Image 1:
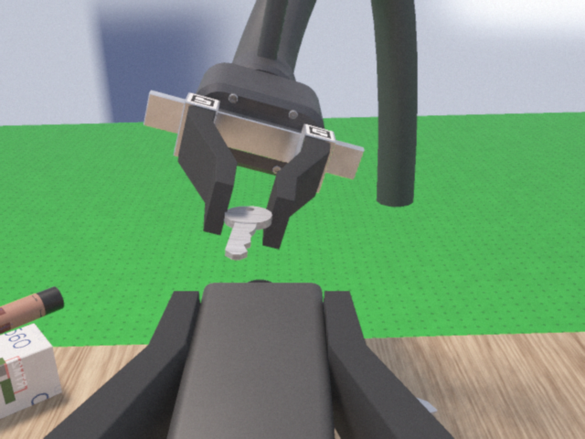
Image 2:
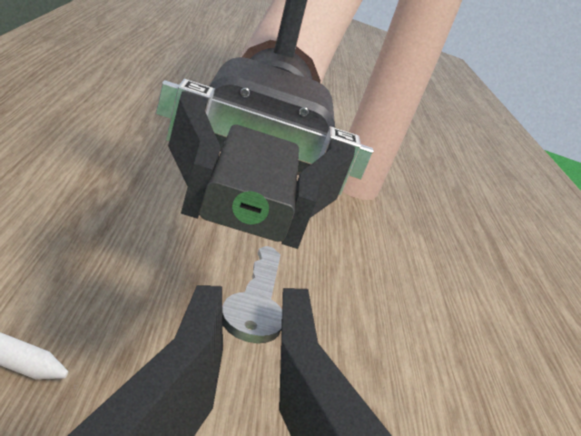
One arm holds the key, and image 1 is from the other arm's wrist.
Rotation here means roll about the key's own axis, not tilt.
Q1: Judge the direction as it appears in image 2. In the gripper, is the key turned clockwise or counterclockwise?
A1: Clockwise
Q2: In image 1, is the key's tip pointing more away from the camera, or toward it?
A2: Toward
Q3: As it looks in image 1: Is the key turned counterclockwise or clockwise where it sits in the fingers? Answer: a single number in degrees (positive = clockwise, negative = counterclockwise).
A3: -13.0
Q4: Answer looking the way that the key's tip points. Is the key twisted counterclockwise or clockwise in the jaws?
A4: Clockwise
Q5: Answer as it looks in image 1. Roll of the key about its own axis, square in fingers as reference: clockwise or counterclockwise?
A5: Counterclockwise
